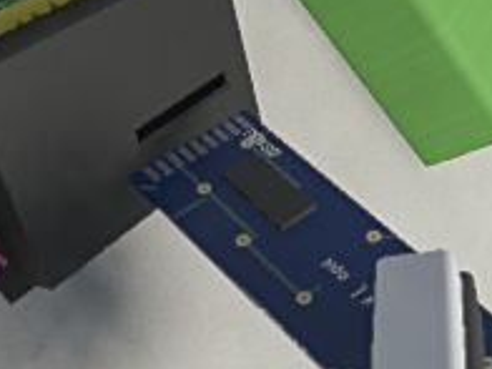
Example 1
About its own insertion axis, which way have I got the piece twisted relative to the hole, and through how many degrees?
Counterclockwise, through 9.1 degrees.
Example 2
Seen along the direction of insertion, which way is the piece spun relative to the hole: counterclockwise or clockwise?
It's spun counterclockwise.
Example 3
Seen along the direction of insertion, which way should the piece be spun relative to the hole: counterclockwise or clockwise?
It should be spun clockwise.
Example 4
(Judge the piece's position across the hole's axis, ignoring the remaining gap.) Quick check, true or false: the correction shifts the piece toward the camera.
False
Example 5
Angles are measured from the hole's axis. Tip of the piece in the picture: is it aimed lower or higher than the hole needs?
higher
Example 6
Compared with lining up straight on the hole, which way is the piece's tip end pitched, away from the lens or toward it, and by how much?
Away from the lens, 7.7°
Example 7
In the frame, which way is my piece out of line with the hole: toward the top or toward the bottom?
bottom
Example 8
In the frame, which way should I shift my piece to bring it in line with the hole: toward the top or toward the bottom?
top
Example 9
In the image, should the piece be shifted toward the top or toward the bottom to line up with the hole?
Toward the top
